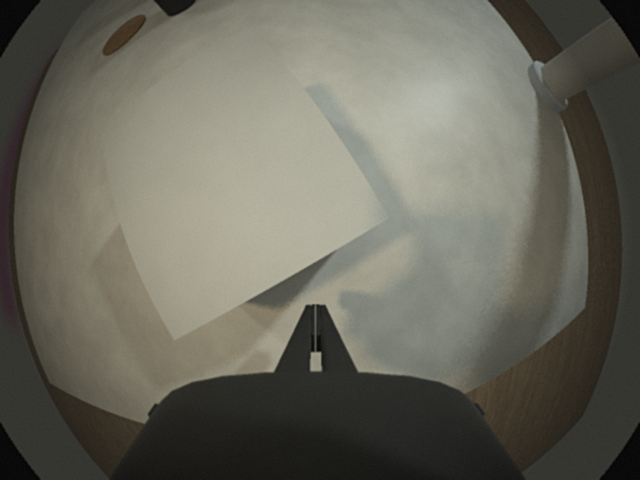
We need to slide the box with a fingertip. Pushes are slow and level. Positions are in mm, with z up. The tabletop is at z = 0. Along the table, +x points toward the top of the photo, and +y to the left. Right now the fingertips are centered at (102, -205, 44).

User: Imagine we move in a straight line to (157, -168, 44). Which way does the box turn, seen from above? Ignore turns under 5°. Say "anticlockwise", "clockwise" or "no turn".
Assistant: no turn

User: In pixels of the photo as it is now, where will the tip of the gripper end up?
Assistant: (252, 219)

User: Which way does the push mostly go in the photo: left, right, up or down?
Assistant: up

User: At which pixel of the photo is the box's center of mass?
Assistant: (229, 178)

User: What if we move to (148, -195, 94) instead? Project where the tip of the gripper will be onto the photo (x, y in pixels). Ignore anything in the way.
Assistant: (288, 232)

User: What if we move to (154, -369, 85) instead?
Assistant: (561, 227)

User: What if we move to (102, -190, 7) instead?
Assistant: (296, 296)
